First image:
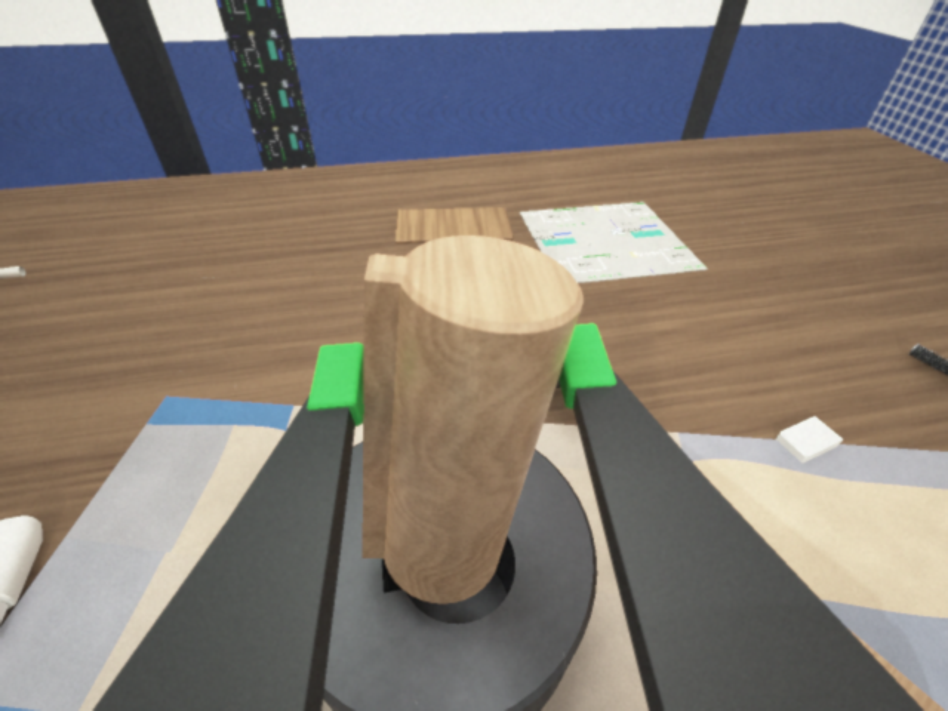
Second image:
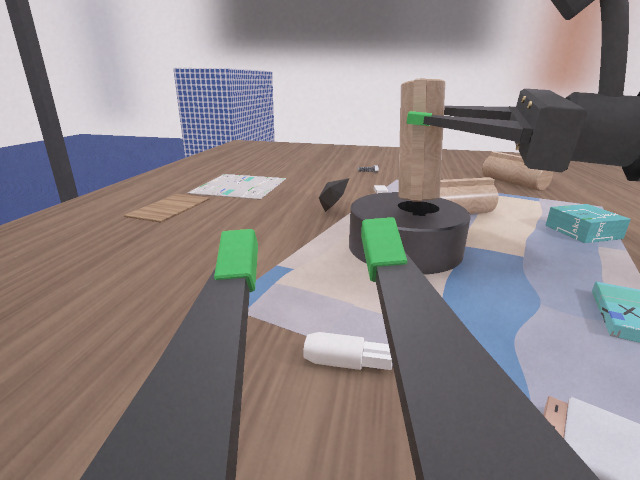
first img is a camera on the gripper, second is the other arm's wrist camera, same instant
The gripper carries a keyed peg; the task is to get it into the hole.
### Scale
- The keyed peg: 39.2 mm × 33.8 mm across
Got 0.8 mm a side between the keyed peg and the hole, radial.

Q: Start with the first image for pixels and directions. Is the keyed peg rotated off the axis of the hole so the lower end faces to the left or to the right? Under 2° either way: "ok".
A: left
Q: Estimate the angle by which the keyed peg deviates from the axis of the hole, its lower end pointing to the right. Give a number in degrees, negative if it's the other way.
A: -7.8
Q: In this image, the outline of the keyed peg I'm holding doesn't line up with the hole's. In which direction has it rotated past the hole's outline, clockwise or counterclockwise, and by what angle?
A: Clockwise, 7.6°.
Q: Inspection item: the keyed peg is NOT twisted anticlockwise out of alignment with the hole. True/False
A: True
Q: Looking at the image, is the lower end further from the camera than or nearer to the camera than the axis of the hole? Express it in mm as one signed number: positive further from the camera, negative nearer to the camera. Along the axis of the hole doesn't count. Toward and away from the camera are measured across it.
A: 0.4
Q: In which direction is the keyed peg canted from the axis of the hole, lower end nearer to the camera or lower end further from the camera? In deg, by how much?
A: nearer, 5.4°
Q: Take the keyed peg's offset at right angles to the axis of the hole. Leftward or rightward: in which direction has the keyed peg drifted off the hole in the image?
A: Leftward
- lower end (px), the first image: (441, 546)
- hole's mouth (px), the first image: (458, 561)
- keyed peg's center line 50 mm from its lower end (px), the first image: (463, 428)
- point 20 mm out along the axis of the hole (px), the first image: (457, 530)
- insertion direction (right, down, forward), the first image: [-0.01, 0.72, 0.69]
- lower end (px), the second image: (418, 197)
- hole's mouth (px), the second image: (418, 206)
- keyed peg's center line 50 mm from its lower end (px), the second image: (420, 136)
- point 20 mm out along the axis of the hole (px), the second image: (421, 184)
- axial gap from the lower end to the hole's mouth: 9.6 mm
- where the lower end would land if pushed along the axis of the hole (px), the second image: (417, 208)
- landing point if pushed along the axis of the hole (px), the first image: (442, 561)
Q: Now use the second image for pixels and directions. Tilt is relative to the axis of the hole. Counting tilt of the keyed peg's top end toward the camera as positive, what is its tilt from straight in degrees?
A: -8.1°
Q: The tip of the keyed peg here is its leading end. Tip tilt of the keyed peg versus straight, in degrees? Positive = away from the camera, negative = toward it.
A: -8.1°
